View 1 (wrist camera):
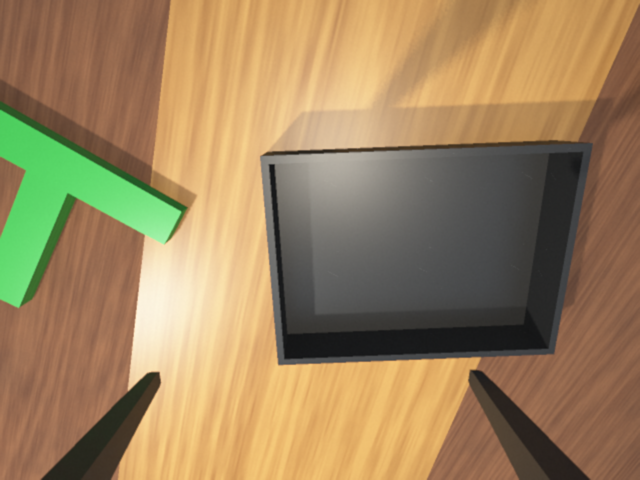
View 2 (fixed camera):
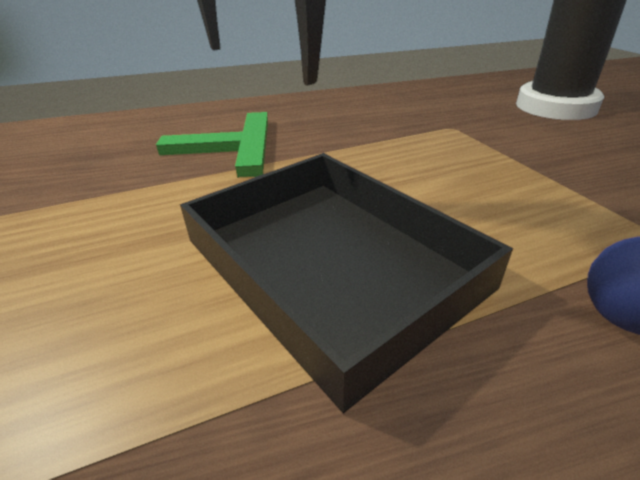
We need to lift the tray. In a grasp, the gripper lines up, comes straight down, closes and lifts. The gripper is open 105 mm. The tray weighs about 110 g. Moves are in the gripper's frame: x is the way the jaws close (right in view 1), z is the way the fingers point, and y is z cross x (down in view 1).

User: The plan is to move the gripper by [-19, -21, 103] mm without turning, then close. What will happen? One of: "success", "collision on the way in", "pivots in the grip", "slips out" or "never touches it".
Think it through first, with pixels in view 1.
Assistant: Open fingertips: [193, 230] and [371, 230]
Their height above the table: 9 mm
Way in: clear.
The fingers overlap it by 22 mm from their tips.
Width at the pads: 3 mm
Once gripped, the pads press on it head-on.
Weight: about 110 g
Center of mass: [411, 251], 83 mm horizontally from the middle of where it's gripped
The pads can hold that.
Answer: success

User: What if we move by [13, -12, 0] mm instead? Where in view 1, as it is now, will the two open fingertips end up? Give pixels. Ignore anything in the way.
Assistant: [196, 346] and [513, 345]

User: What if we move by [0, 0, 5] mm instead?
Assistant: [166, 366] and [462, 365]

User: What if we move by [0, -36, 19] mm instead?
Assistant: [168, 258] and [460, 258]

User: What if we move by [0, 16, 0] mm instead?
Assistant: [166, 414] and [463, 412]

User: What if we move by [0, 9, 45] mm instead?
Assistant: [202, 329] and [427, 328]

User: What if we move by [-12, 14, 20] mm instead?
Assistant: [154, 373] and [415, 372]

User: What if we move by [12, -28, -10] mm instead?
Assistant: [175, 317] and [535, 316]

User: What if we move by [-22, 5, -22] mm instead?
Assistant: [55, 442] and [419, 439]
